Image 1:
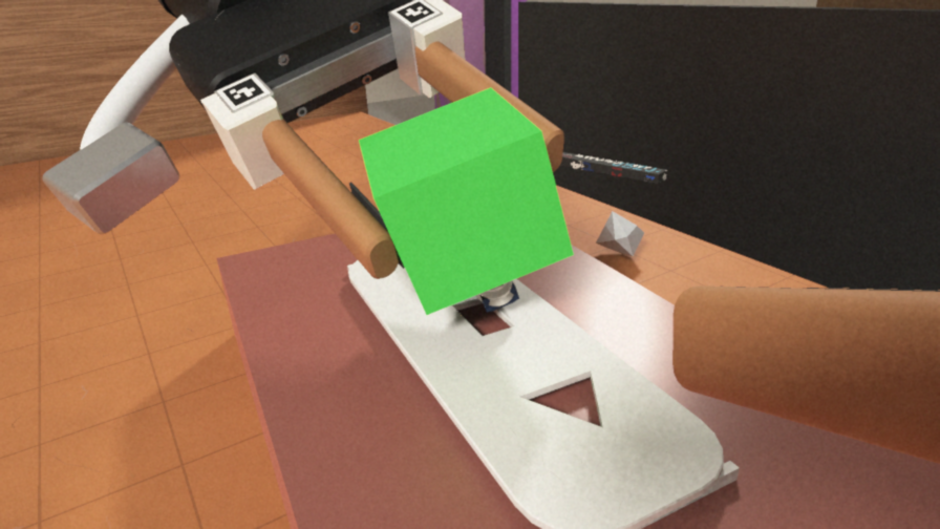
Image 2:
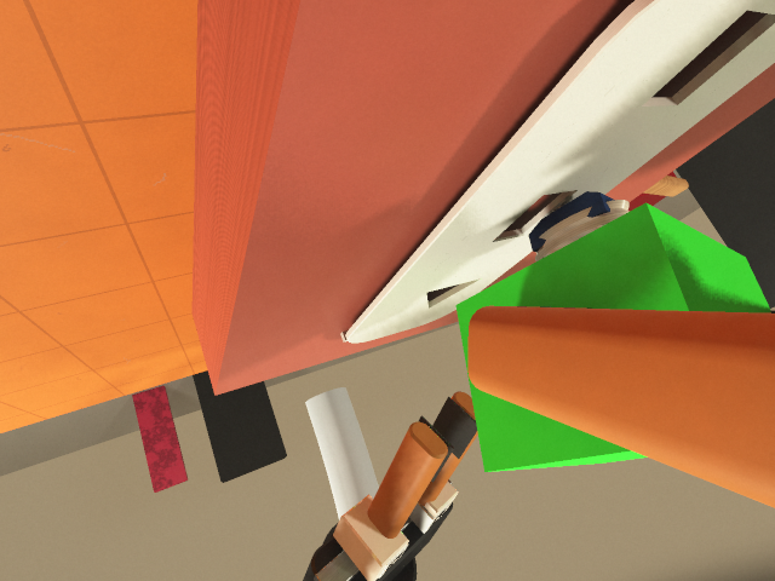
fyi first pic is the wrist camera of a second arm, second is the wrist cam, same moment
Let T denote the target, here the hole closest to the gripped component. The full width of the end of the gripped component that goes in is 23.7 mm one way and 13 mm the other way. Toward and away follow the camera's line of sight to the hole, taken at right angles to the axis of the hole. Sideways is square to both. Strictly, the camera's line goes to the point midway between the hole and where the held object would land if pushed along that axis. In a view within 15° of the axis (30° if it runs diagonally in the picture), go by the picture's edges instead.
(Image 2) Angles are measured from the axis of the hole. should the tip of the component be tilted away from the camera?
no

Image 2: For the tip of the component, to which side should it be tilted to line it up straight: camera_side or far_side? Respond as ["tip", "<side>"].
["tip", "camera_side"]

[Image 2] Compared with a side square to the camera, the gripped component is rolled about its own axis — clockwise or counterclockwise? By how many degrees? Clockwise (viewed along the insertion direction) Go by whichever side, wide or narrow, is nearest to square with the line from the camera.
counterclockwise, 26°

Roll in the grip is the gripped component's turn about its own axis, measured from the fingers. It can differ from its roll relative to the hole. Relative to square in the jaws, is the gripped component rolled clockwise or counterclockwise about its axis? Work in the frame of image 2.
clockwise

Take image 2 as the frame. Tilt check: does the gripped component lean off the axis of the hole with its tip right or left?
right

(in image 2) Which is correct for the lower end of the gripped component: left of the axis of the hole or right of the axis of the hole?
right

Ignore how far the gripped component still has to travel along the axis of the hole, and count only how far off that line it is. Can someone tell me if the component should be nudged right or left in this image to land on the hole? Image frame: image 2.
It should be nudged left.

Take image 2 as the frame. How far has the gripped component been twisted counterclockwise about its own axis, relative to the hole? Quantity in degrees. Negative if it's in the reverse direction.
-14
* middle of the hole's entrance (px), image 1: (483,315)
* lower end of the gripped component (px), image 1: (497,296)
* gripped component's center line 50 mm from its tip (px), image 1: (456,184)
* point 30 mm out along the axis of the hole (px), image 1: (481,241)
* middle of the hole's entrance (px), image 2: (532,217)
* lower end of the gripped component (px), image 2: (571,209)
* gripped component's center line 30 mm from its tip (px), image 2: (601,303)
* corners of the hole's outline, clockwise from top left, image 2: (493,241), (543,196), (575,191), (524,234)
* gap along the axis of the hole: 2.6 mm
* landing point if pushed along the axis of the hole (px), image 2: (567,202)
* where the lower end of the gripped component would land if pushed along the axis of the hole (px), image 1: (497,302)
